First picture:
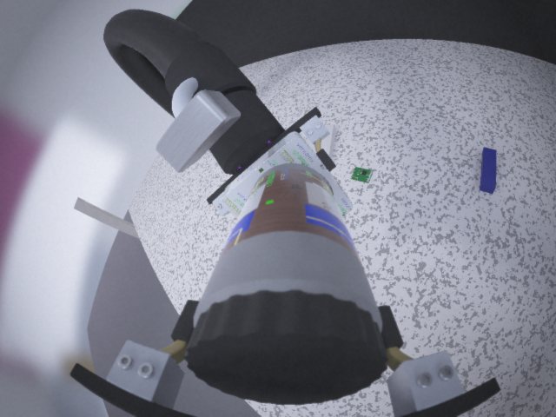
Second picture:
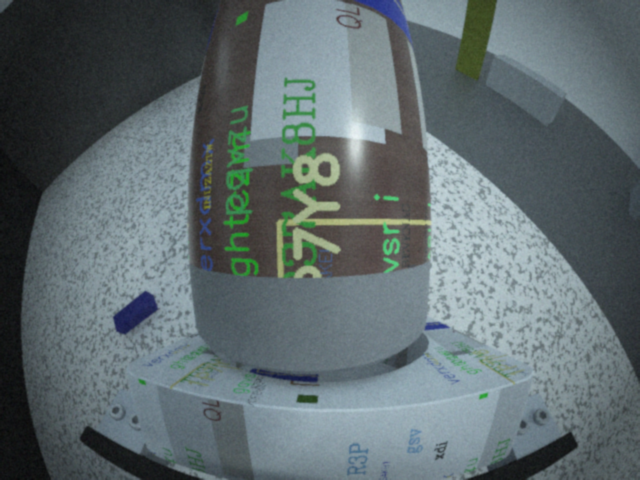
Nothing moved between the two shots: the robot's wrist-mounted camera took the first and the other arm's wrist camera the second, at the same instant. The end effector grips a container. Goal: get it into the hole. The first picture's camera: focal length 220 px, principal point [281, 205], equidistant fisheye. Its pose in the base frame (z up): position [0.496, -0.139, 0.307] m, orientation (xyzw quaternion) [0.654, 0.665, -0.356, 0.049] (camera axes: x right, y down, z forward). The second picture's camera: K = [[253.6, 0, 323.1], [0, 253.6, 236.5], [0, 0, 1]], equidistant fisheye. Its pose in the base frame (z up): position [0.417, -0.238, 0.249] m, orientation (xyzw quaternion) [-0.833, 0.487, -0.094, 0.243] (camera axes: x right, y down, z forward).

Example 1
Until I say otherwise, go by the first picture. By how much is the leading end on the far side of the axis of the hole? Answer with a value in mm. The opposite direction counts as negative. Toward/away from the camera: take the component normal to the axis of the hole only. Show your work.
The first picture: leading end at [291, 202], hole at [294, 204]
The second picture: leading end at [311, 317], hole at [318, 335]
Let g be the gap along the axis, d the offset away from the first picture's camera, and s the offset to the right in the first picture
s ≈ -1.8 mm
In the first picture it looks -2.0 mm out along the axis: 0.52 g + 0.85 d + 0.01 s = -2.0
In the second picture it looks 5.1 mm out along the axis: 0.96 g + 0.23 d + 0.15 s = 5.1
Solving: g = 7.2 mm, d = -6.7 mm
Answer: -6.7
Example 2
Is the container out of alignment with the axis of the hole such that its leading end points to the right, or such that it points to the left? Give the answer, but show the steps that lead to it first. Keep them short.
Leading end at [291, 202]
50 mm back along its center line: [290, 237]
If it were straight, that would be at [298, 246]
The difference has a component of 6.0 px to the left
At about 1.75 px/mm, that's 6.0 / 1.75 = 3.4 mm
Its rear end leans asin(3.4 / 50) = 4° that way, so its leading end points to the right
Answer: right
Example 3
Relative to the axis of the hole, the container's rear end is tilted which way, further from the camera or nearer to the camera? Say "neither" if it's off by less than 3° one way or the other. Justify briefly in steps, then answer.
If it were straight, the container would be seen about 31° from end-on
It's seen about 23° from end-on
Its rear end leans 31 - 23 = 8° nearer to the camera, so its leading end points further from the camera
Answer: nearer
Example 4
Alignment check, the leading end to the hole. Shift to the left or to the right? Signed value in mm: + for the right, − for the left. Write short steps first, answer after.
Leading end at [291, 202], hole at [294, 204]
Gap along the axis ≈ 7.2 mm
Pushed straight in, it lands at [290, 197]
Its miss has a component of 2.3 px to the left
Scale that way ≈ 1.25 px/mm
Offset = 2.3 / 1.25 = 1.8 mm
Answer: 1.8
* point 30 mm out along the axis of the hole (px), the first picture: [298, 226]
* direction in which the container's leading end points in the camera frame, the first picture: [0.05, -0.41, 0.91]
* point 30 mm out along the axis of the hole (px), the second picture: [319, 238]
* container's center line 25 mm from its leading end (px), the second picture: [309, 227]
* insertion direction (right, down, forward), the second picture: [-0.01, 0.99, -0.11]
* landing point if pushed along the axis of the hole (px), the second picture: [311, 341]
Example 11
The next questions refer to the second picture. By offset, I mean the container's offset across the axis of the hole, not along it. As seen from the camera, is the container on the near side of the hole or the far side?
near
